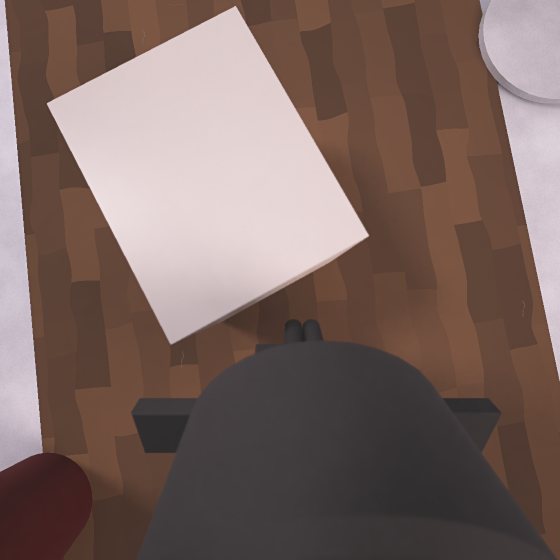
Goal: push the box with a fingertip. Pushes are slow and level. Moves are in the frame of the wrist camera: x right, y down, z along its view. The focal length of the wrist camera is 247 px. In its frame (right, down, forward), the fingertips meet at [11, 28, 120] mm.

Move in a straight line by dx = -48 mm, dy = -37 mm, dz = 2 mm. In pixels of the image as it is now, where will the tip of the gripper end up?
[204, 262]

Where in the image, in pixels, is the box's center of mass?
[226, 204]

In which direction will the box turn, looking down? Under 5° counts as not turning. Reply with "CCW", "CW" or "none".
CW
